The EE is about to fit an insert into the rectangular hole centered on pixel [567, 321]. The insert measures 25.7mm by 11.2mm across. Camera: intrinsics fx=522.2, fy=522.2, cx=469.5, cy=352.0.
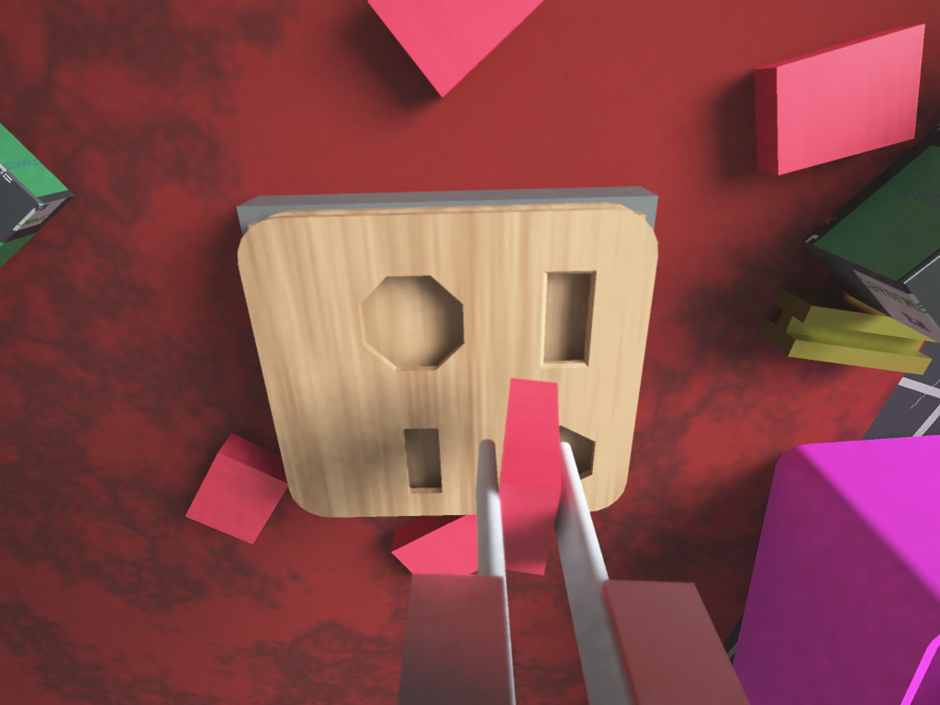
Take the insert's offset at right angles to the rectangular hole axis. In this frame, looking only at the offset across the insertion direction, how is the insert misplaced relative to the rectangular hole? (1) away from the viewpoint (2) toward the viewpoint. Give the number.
1
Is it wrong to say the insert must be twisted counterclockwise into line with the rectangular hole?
No
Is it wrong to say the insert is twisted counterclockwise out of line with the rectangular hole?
Yes
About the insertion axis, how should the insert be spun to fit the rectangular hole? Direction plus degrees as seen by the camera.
CCW 4°
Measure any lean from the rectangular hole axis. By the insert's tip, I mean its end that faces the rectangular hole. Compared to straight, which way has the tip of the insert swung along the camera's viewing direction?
Toward the camera
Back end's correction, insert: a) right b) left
a
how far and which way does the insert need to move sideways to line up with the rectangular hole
17 mm right
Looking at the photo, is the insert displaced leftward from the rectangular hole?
Yes
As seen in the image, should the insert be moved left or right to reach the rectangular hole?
Right
